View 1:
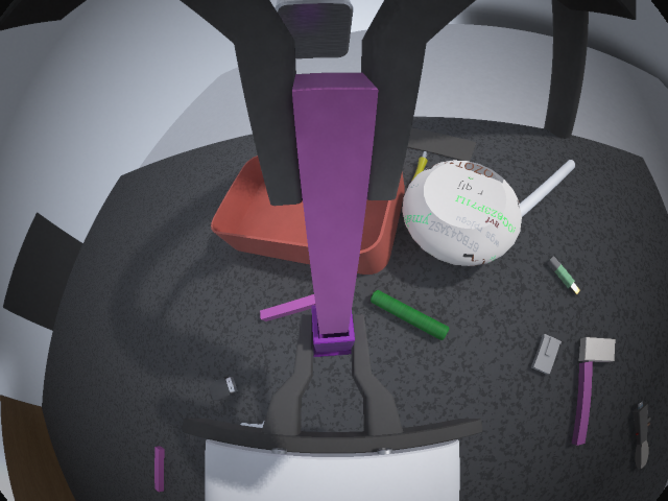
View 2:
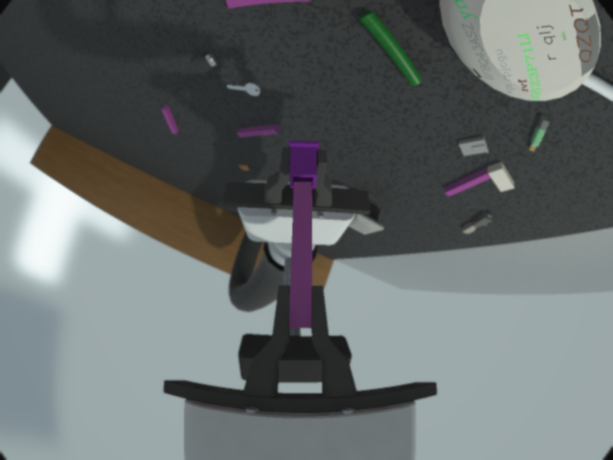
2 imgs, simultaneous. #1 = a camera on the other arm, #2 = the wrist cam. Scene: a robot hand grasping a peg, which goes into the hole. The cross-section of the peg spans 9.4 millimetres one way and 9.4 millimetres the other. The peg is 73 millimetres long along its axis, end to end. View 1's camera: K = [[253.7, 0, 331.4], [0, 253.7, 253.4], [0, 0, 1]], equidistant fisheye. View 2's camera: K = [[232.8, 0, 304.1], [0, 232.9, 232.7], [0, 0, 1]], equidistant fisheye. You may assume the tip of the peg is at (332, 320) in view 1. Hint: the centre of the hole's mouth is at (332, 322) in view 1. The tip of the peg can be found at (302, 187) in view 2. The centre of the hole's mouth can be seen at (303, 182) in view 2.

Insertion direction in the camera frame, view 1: [0.00, 0.52, 0.86]
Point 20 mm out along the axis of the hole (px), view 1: (333, 303)
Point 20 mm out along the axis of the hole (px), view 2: (302, 215)
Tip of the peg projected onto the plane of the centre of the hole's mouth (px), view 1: (332, 322)
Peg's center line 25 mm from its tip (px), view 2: (302, 228)
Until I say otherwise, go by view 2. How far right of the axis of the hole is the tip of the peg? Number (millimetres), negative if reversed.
0.0
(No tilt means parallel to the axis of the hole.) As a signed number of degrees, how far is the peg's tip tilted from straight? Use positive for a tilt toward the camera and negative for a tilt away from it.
-6°
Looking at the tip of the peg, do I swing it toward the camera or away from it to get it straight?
Toward
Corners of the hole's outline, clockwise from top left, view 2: (293, 176), (313, 177), (312, 187), (293, 186)
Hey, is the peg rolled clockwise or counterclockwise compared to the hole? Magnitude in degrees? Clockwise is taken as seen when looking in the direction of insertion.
0 degrees
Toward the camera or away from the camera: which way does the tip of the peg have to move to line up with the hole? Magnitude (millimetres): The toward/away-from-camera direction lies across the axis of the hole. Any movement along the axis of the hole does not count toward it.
0.0 mm
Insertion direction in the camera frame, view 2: [0.02, -0.95, 0.30]
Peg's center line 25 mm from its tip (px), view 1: (332, 282)
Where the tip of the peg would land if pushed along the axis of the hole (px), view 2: (303, 182)
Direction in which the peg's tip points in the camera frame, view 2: [0.01, -0.92, 0.40]
